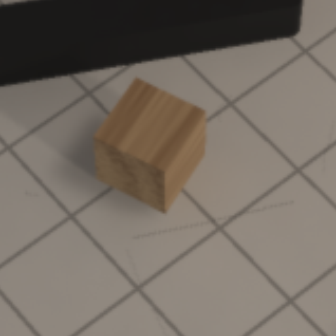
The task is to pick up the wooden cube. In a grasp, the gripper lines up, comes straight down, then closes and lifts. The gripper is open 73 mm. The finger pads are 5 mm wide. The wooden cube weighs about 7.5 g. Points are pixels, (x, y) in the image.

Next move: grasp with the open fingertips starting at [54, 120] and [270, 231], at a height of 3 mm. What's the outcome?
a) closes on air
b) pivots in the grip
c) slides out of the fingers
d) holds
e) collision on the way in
d
